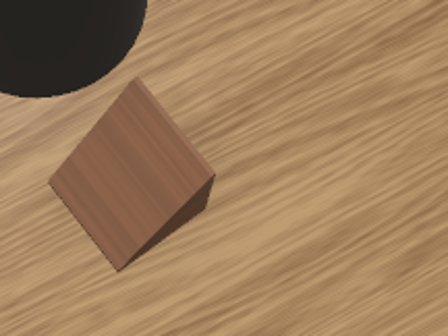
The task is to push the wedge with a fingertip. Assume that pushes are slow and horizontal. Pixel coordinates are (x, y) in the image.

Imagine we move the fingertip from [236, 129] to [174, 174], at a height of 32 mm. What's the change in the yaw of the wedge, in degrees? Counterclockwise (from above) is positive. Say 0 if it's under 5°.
-31
